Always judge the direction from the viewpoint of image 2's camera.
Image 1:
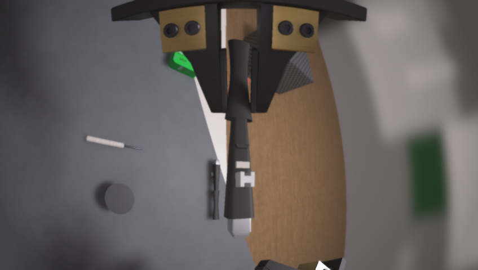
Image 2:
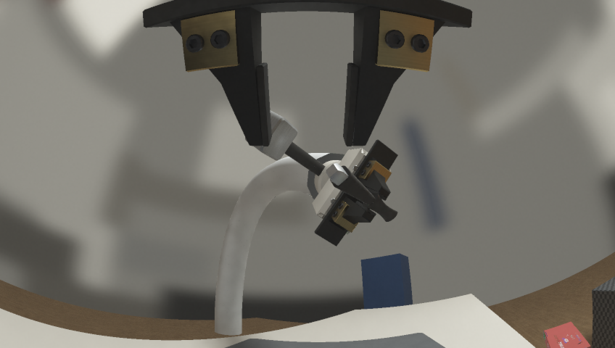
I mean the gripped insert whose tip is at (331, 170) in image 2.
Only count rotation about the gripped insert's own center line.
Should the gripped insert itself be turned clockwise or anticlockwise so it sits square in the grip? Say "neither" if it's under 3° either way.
Anticlockwise

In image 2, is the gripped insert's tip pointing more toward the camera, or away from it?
Toward
